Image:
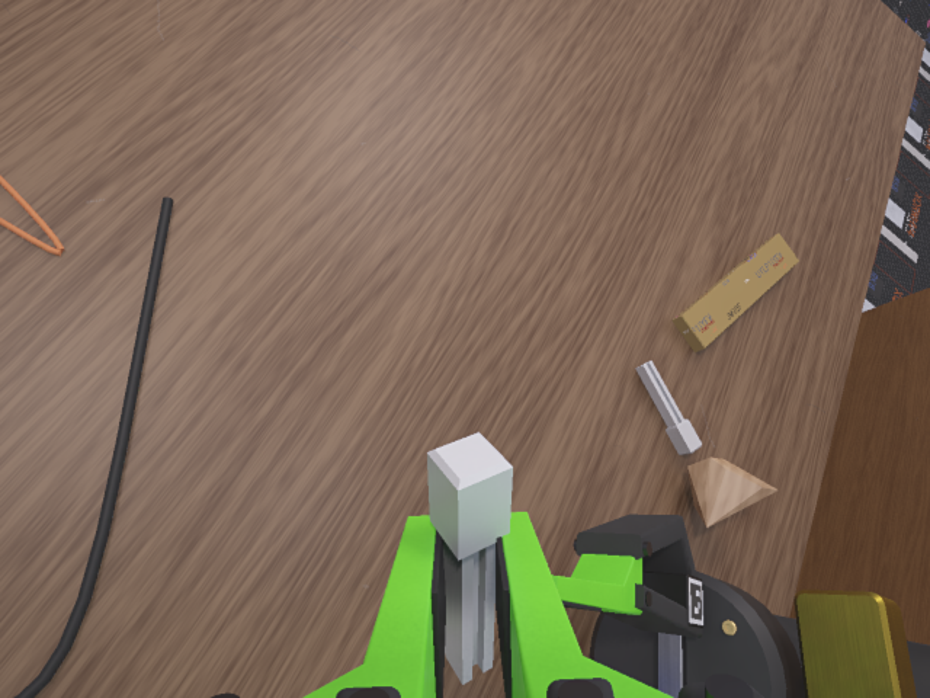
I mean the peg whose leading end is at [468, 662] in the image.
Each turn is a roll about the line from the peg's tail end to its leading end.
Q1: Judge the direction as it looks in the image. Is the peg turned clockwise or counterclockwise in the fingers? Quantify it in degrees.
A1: 29 deg counterclockwise
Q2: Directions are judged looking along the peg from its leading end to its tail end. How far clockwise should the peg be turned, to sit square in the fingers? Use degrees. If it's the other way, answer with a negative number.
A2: -29
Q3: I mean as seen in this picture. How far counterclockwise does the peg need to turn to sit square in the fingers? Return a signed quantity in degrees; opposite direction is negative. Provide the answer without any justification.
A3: -29
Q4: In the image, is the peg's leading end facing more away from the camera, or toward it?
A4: Away
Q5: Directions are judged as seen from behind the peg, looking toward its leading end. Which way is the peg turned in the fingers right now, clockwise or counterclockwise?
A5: Counterclockwise
